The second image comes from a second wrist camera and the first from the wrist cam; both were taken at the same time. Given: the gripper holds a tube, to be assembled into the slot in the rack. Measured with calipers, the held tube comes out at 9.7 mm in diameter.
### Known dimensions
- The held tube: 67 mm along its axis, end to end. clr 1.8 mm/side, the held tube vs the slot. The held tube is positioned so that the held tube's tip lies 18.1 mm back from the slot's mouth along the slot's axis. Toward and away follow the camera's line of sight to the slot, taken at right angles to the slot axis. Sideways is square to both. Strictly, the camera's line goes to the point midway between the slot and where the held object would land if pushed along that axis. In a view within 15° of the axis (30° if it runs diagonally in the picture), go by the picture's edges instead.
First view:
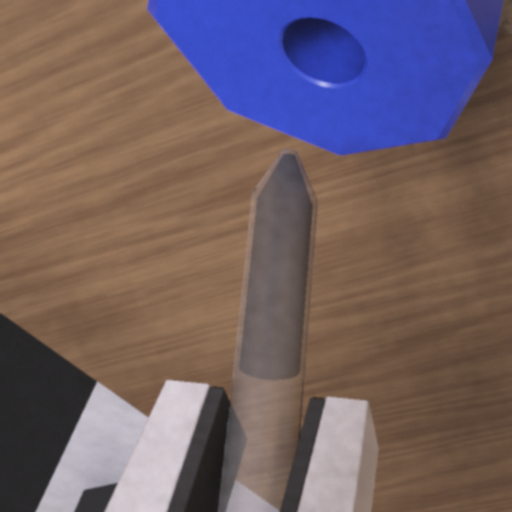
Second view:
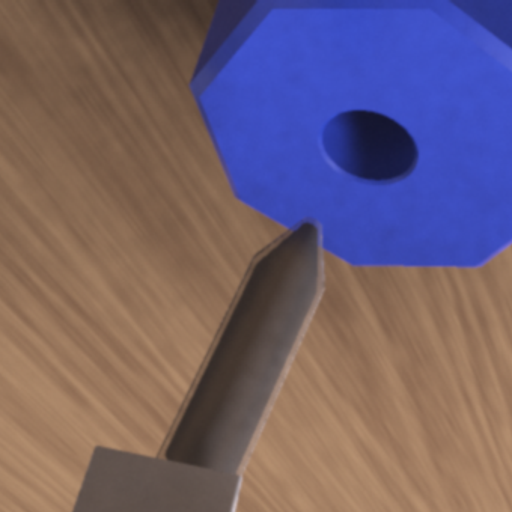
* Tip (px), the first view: (289, 152)
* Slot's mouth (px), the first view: (323, 53)
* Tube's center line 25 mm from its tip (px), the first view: (276, 292)
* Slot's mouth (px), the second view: (368, 148)
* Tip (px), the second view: (312, 223)
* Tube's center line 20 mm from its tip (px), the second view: (255, 345)
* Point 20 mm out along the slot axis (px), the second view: (345, 253)
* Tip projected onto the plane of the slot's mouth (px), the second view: (335, 128)
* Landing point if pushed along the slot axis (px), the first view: (315, 76)
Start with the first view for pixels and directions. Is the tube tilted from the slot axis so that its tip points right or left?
Left
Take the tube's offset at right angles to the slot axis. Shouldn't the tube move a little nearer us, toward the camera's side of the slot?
Yes
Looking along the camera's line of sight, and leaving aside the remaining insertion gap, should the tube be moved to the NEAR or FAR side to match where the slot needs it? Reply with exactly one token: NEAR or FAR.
NEAR
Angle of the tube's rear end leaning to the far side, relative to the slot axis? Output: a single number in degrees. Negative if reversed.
6
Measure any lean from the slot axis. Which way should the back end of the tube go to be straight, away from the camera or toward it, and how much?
Toward the camera, 6 degrees.
